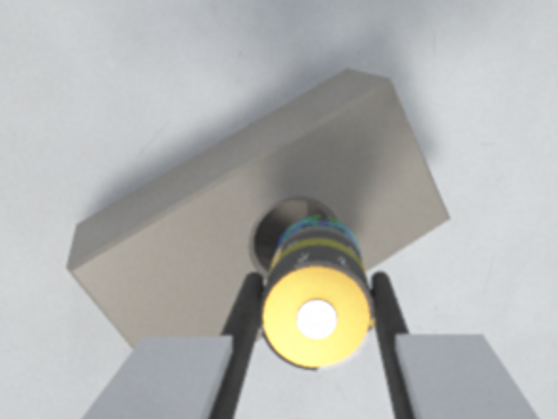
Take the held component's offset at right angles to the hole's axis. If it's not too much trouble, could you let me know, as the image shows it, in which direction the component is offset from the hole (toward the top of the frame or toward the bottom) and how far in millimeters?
Toward the bottom of the frame, 1.5 mm
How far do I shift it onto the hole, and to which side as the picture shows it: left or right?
4.4 mm to the left
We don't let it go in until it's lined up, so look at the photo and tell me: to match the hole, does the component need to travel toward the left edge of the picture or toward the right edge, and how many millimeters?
Toward the left edge, 4.4 mm
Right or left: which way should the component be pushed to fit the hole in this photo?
It should be pushed to the left.
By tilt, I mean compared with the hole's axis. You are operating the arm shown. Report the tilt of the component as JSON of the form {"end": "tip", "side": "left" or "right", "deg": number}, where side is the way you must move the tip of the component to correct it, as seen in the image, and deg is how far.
{"end": "tip", "side": "left", "deg": 17}
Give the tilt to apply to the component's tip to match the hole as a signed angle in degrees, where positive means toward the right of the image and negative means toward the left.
-17°
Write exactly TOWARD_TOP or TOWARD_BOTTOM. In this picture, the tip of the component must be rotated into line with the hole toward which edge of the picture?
TOWARD_TOP
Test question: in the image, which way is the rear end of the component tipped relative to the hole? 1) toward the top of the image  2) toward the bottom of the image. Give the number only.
1
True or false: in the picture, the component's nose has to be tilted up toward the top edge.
True
